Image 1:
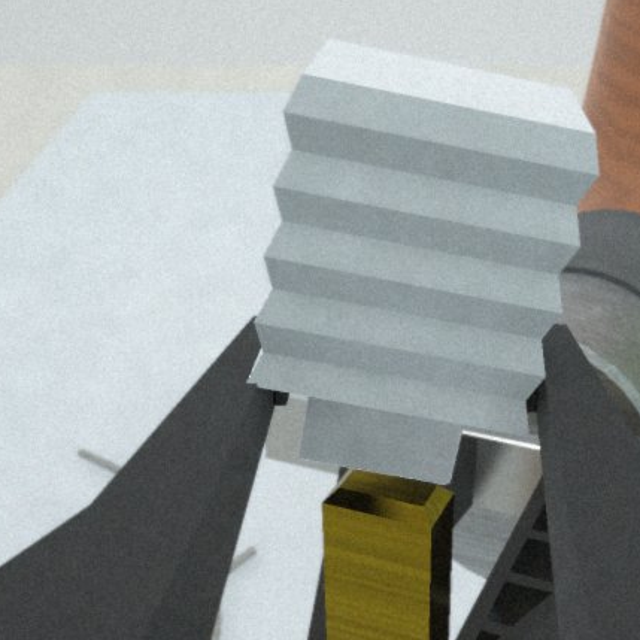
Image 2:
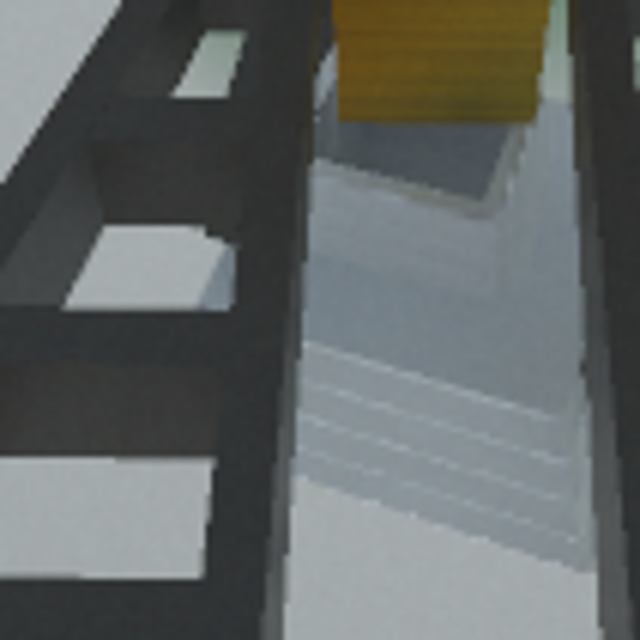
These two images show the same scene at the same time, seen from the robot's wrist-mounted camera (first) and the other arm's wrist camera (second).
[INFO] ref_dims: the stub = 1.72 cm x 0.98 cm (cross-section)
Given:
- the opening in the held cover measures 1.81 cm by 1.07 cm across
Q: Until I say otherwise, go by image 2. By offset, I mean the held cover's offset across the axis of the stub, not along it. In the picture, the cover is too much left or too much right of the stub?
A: Too much left

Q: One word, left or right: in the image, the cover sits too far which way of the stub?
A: left

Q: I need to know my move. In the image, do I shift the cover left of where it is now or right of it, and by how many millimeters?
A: Right of it, 2 mm

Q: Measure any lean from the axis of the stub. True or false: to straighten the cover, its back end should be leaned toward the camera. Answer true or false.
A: false

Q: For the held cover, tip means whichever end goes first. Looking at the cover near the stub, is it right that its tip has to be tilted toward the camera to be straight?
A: Yes

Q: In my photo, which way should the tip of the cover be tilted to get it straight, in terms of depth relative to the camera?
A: Toward the camera

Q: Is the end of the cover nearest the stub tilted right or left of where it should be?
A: left

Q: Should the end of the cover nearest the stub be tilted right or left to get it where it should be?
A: right

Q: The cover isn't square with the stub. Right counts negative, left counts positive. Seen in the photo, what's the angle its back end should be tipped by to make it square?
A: 8.4°

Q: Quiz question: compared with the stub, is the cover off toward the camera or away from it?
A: Toward it

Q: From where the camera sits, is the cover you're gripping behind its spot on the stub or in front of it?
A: In front

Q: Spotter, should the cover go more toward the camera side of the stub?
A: No
